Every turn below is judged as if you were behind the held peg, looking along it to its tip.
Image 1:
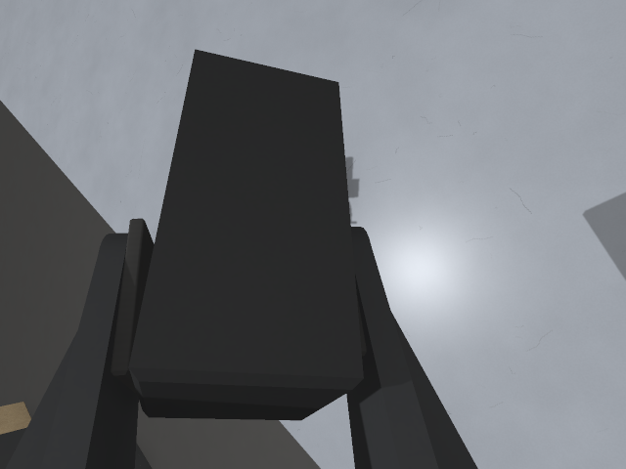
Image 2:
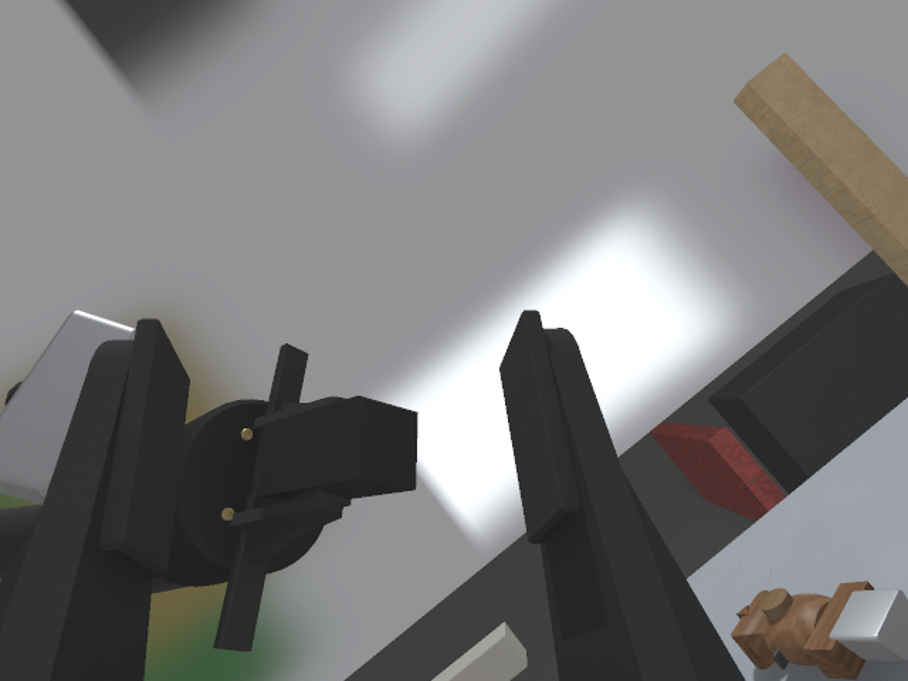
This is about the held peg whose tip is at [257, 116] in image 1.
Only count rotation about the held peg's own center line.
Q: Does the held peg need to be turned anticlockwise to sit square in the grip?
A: Yes
